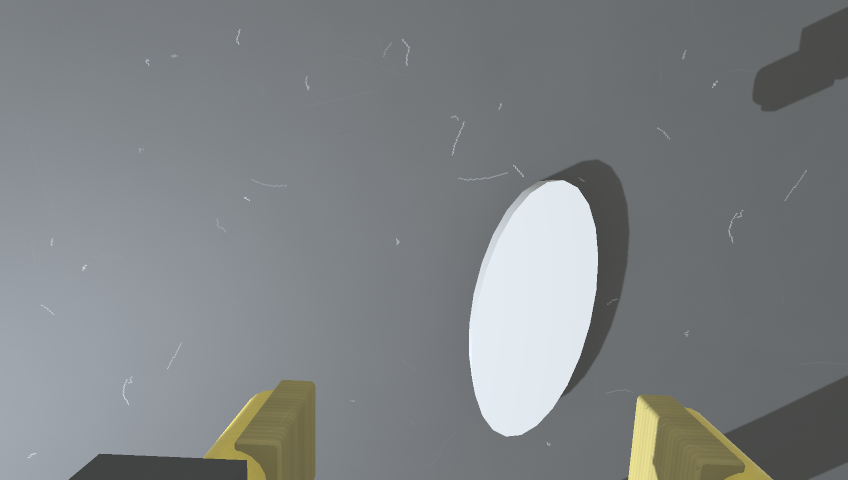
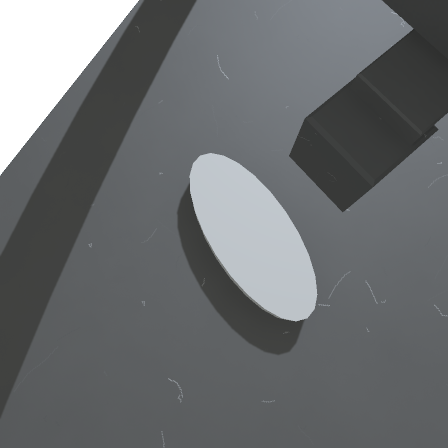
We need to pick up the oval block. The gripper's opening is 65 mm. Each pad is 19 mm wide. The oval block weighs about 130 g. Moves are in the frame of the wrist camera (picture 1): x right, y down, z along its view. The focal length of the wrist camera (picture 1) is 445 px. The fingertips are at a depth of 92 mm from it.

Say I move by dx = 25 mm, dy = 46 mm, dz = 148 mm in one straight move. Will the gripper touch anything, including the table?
No
